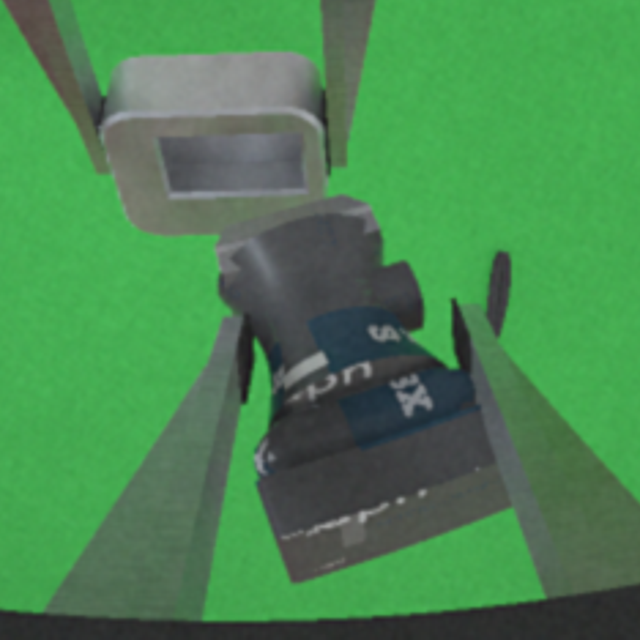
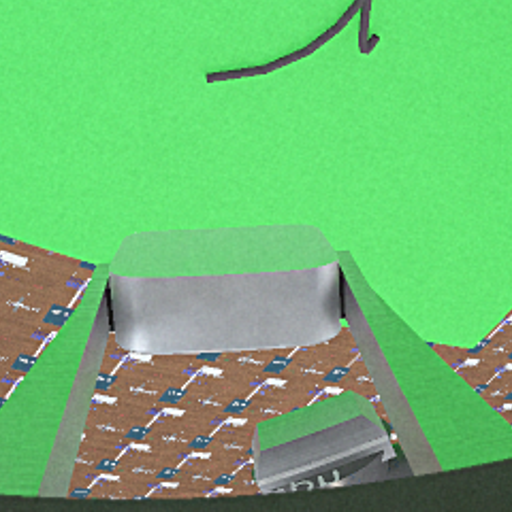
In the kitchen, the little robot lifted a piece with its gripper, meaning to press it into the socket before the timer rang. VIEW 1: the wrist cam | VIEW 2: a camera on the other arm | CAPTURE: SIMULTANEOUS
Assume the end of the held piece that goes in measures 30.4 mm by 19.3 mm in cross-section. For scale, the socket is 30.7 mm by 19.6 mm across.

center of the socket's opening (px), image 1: (232, 167)
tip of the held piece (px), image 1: (287, 233)
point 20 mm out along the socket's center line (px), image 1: (229, 241)
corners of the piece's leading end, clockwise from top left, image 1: (225, 225), (341, 193), (345, 239), (235, 270)
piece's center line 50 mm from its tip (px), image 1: (377, 447)
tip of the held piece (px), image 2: (307, 419)
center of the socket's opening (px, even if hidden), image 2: (244, 323)
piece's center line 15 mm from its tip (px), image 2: (328, 469)
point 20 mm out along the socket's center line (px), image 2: (249, 400)
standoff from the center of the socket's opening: 23.2 mm
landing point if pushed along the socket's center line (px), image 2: (303, 329)
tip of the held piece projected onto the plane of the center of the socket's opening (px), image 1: (287, 145)
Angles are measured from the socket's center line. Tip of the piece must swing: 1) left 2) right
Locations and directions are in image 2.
2
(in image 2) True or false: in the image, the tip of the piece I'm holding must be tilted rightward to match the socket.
True
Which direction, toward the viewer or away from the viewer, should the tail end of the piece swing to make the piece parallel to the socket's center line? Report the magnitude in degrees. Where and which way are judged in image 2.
away, 1.0 deg
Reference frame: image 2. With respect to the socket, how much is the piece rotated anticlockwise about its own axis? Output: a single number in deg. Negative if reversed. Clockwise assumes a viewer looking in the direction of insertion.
0.0
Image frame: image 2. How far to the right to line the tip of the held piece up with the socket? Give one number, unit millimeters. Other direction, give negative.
-13.0
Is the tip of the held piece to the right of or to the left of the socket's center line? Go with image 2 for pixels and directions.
right
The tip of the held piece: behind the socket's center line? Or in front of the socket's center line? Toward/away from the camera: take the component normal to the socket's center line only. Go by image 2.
in front
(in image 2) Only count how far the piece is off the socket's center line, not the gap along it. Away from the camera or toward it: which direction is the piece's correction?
Away from the camera.
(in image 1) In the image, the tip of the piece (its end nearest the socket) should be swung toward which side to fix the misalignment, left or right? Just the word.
right
